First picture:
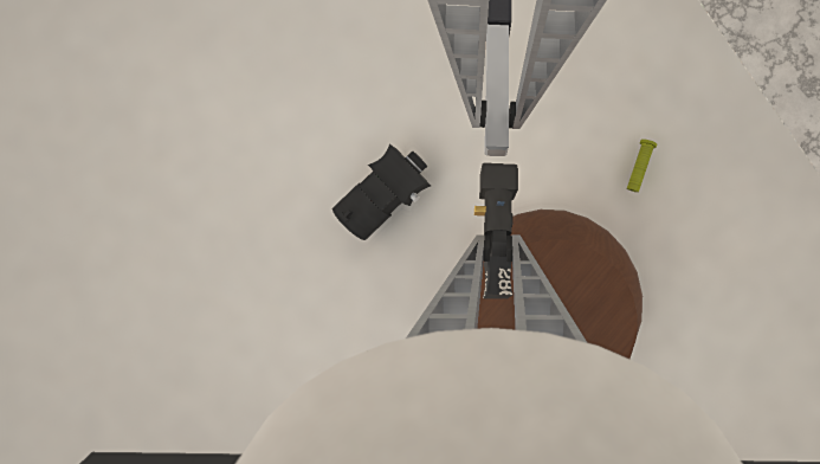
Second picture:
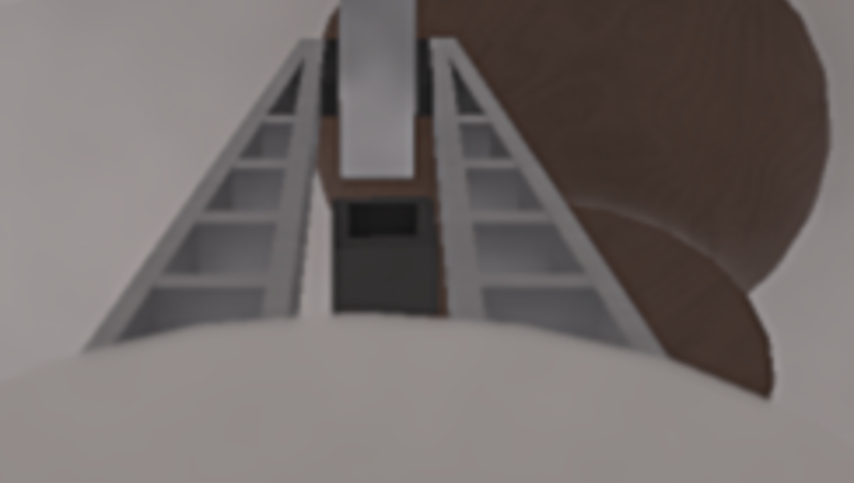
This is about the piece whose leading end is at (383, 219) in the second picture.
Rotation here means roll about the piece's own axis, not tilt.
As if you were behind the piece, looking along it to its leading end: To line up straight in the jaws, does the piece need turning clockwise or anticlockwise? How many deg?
6° anticlockwise

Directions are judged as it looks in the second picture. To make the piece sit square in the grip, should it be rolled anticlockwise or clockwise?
clockwise

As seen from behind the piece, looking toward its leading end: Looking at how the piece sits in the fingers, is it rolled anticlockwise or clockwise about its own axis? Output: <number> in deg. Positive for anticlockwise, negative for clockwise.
-6

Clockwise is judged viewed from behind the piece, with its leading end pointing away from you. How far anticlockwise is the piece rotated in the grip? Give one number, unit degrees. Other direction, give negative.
-6
